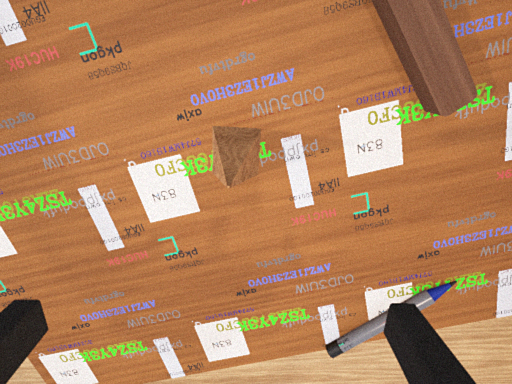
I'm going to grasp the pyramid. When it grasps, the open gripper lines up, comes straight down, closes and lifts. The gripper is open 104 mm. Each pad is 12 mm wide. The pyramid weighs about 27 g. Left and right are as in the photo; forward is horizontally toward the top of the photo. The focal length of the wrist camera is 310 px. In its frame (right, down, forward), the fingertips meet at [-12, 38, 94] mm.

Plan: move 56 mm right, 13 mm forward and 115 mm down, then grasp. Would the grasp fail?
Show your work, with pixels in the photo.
Open fingertips: [242, 164] and [405, 166]
Their height above the table: 63 mm
Way in: a finger hits the pyramid at [229, 181].
Answer: Yes.
